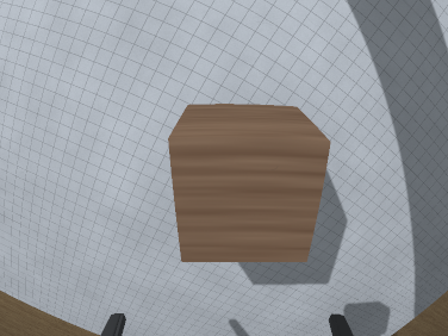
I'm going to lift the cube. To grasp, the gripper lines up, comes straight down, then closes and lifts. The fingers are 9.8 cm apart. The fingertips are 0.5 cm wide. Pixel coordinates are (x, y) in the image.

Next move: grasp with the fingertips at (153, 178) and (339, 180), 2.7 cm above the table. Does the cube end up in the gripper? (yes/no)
yes
